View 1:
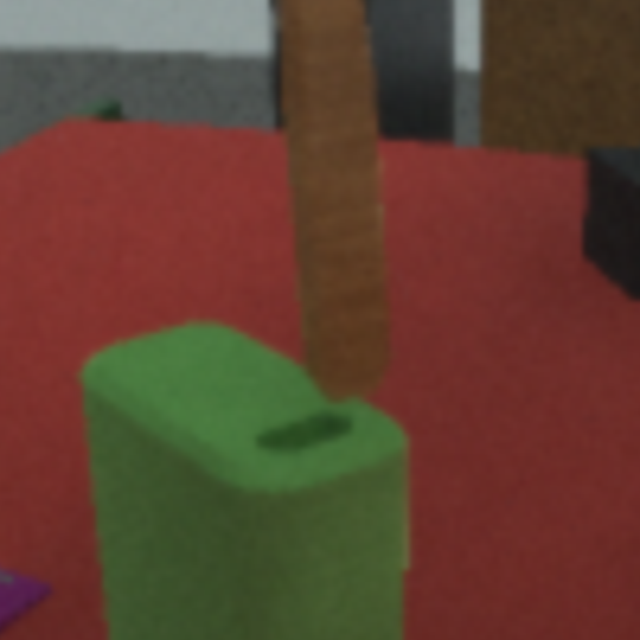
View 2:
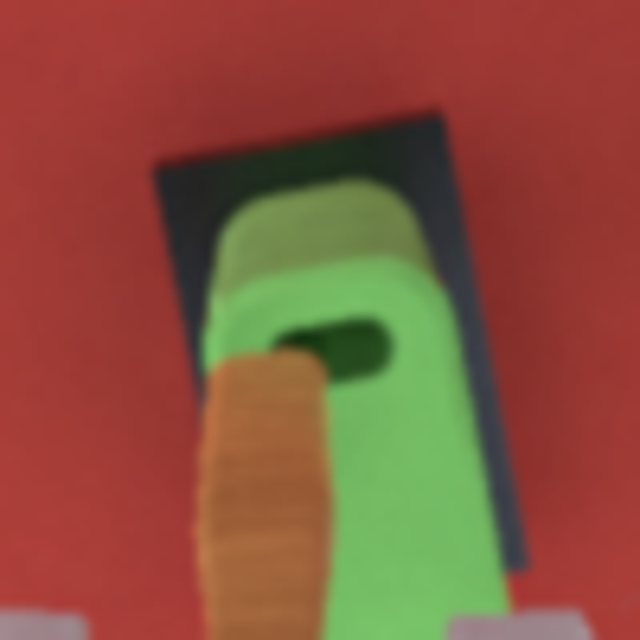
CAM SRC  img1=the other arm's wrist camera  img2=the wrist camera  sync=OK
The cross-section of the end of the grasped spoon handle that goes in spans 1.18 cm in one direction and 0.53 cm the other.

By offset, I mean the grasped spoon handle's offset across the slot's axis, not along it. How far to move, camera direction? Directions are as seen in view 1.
3.1 mm toward the camera.

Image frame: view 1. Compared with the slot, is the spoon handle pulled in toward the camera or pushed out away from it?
Pushed out

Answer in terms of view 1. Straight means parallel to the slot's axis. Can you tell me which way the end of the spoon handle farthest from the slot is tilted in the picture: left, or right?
Left

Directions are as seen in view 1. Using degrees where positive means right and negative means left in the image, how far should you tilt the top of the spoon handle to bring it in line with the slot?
3°

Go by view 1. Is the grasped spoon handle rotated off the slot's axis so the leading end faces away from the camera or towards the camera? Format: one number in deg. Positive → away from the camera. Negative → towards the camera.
-6

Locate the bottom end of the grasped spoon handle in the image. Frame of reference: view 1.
(351, 394)

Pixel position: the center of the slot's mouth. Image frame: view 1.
(305, 432)

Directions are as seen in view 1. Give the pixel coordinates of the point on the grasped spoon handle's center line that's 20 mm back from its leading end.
(339, 240)

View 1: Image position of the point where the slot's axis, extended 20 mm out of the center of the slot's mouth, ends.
(301, 284)

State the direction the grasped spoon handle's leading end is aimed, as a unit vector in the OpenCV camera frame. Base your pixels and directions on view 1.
[0.08, 0.90, 0.43]

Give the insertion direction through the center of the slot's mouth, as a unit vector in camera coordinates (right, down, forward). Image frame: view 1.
[0.02, 0.85, 0.53]

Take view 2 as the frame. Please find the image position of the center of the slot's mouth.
(331, 353)

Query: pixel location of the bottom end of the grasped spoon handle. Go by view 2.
(266, 365)

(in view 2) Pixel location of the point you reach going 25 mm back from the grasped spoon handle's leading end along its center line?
(266, 458)

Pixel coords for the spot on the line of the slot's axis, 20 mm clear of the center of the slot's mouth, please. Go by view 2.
(336, 399)

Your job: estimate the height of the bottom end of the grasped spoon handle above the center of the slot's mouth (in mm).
3.7

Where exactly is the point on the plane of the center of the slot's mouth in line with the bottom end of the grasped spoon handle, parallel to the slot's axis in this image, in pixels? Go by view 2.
(267, 357)

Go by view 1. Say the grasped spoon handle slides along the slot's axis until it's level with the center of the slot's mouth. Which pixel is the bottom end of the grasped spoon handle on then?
(351, 420)
